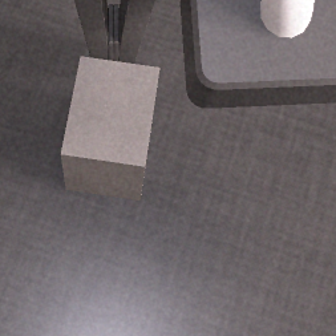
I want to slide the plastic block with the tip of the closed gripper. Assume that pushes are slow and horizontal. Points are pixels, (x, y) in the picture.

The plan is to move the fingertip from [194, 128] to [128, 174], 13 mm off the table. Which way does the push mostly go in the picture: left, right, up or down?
left

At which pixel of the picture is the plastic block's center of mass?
[111, 130]

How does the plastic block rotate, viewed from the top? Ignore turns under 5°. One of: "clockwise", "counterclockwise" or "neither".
clockwise
